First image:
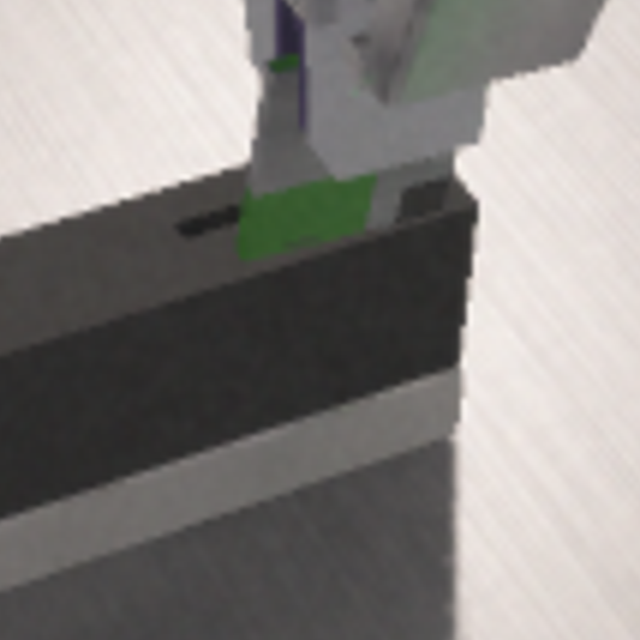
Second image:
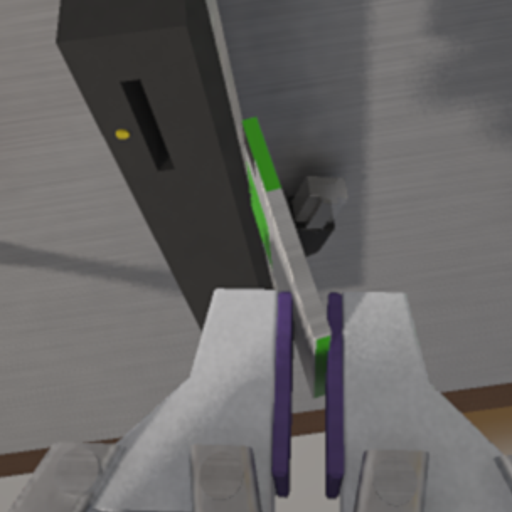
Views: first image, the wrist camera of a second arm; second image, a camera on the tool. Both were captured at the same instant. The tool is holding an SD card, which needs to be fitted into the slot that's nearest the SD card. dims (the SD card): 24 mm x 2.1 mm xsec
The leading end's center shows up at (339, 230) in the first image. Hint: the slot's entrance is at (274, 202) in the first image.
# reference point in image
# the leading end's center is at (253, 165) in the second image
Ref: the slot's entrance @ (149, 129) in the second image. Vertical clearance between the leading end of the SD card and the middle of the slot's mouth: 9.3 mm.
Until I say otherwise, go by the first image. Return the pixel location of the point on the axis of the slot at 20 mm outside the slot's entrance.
(279, 71)

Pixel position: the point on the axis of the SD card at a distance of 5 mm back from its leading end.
(345, 203)

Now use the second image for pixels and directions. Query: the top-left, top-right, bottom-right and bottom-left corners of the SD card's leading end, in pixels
(241, 119), (256, 115), (264, 203), (252, 206)

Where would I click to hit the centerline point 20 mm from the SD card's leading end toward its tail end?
(293, 284)

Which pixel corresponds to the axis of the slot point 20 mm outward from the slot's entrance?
(149, 243)

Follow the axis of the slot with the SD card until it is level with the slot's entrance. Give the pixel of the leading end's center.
(249, 115)

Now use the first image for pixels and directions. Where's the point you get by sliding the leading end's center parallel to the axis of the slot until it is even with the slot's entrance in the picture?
(335, 289)

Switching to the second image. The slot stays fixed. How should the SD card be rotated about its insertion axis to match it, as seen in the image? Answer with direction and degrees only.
counterclockwise 3.2 degrees

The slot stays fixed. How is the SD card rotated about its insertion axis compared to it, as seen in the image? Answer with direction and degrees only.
clockwise 3.2 degrees

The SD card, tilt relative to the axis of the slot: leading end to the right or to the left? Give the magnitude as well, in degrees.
10.6° left

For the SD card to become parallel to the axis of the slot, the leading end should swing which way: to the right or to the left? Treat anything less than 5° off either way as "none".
Right

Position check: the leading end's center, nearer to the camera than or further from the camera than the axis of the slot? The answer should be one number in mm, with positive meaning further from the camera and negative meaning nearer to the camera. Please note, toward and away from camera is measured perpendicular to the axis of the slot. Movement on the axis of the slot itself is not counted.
-2.5

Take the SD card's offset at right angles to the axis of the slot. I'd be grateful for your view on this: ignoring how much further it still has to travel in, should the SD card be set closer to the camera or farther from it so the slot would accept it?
farther

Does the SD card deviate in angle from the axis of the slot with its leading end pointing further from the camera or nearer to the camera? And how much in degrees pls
1.4° further

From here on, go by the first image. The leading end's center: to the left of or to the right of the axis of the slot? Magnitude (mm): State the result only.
7.6 mm right

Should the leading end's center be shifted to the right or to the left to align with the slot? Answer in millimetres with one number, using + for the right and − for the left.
-7.6
